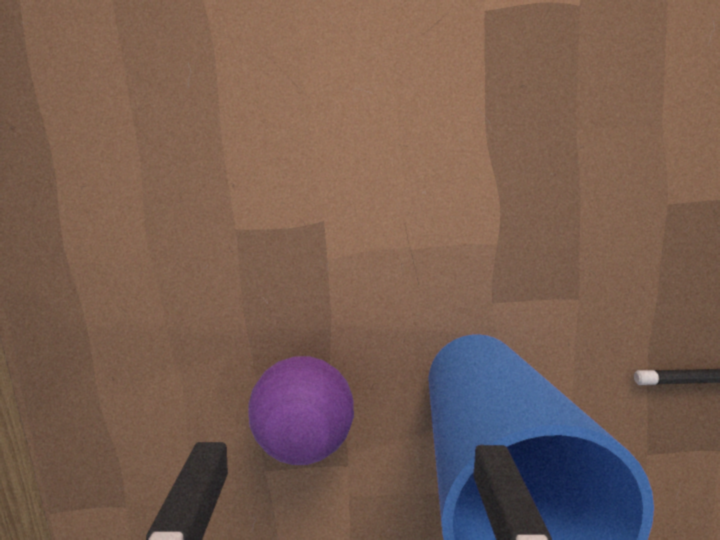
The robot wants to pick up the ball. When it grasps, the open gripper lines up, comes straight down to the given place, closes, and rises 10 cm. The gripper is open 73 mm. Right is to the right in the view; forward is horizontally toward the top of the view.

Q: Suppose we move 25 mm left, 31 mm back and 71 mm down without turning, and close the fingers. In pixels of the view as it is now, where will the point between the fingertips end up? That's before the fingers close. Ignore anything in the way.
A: [296, 429]

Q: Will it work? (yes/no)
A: no
